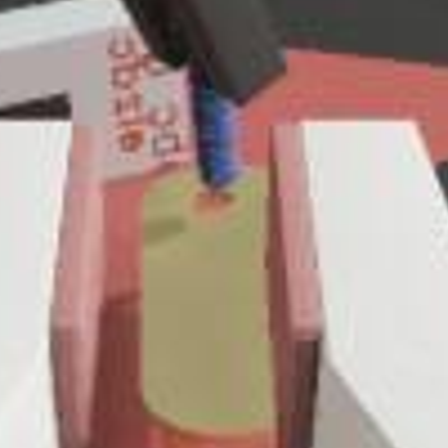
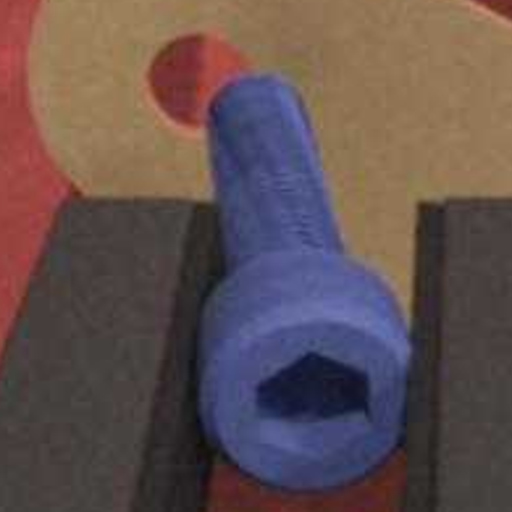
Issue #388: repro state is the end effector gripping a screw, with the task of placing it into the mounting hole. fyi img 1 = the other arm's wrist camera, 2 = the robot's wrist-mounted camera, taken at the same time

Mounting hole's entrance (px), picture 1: (210, 200)
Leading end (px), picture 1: (219, 176)
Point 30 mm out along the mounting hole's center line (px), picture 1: (199, 61)
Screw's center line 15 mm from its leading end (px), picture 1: (213, 113)
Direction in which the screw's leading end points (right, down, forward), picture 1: [0.08, 0.83, 0.55]
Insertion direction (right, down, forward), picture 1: [0.07, 0.91, 0.41]
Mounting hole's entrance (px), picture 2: (200, 86)
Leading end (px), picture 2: (255, 117)
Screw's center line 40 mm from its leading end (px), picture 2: (309, 381)
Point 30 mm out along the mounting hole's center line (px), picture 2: (158, 215)
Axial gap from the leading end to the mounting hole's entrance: 8 mm
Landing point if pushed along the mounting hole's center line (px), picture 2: (261, 90)
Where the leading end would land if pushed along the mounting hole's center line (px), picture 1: (221, 211)
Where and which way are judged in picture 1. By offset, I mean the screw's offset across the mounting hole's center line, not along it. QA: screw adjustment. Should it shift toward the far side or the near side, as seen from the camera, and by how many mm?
Far side, 5 mm
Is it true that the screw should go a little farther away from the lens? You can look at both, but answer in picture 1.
Yes
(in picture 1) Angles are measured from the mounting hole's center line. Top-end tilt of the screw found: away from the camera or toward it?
The top end is tilted 9° toward the camera.
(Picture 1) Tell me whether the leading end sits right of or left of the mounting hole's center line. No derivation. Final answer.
Right
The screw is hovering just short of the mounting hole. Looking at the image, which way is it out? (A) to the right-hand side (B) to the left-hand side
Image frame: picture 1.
A
